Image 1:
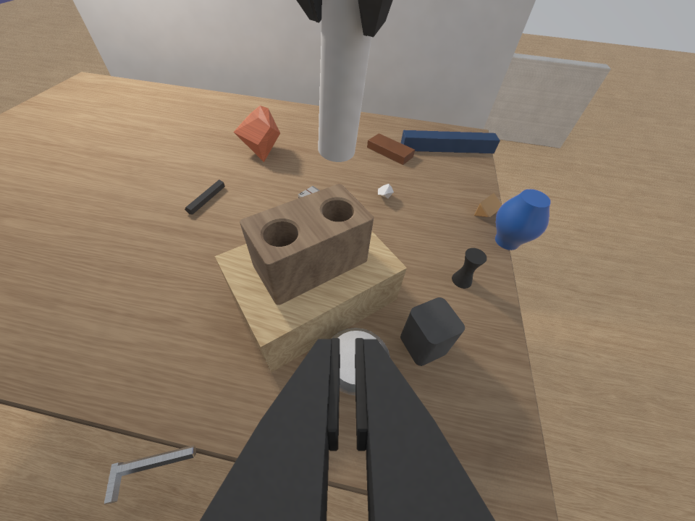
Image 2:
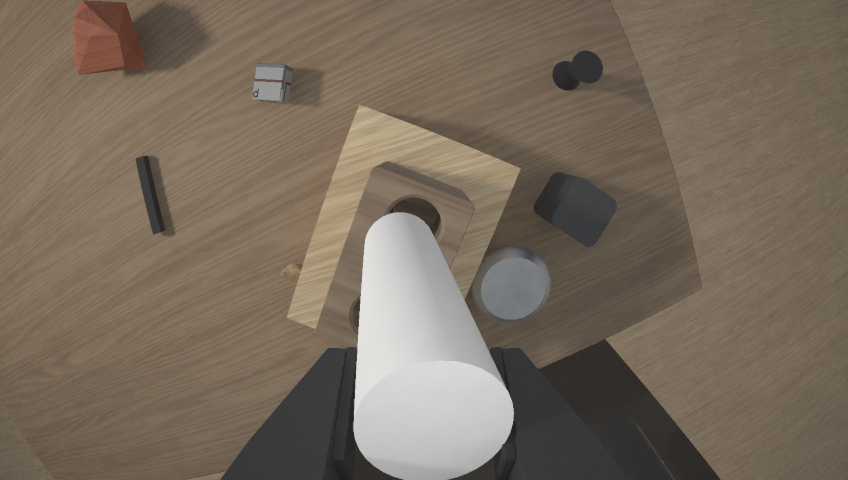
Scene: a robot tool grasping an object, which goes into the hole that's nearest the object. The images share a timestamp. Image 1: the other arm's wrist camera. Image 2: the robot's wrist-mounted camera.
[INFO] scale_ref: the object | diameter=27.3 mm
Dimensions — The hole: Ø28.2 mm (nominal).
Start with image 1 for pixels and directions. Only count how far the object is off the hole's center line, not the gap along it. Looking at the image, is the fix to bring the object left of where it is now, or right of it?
The fix is to bring it right.

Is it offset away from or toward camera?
Away

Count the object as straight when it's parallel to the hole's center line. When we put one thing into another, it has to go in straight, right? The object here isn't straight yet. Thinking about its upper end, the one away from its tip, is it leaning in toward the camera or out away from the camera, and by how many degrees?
In toward the camera, 6.1 degrees.

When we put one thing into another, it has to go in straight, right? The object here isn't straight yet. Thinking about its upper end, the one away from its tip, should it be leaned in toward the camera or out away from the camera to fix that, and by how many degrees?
Out away from the camera, 6.1 degrees.

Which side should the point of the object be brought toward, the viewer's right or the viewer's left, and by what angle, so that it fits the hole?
The viewer's right, 3.1°
